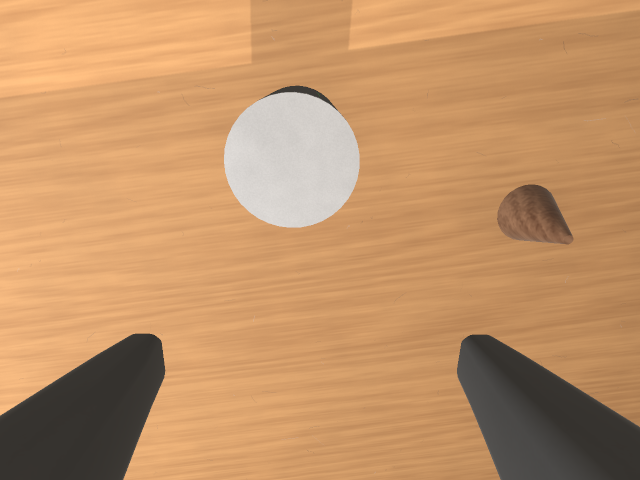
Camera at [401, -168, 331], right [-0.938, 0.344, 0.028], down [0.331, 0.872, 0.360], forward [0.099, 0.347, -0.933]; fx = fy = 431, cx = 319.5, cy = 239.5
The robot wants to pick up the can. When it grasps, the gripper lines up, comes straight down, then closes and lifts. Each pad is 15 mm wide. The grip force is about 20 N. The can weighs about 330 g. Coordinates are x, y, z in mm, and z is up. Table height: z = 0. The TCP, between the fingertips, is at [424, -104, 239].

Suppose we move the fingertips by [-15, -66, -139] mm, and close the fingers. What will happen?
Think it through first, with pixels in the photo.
Open fingertips: [215, 73] and [367, 77]
Their height above the table: 100 mm
Way in: clear.
The fingers overlap it by 22 mm from their tips.
They meet a corner or a slope.
That's too steep for friction to hold.
Answer: It slips out as the fingers close.

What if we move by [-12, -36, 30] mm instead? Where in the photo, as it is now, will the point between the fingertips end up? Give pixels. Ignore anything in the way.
[308, 269]

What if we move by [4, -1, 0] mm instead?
[297, 357]

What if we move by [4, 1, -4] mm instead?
[301, 355]
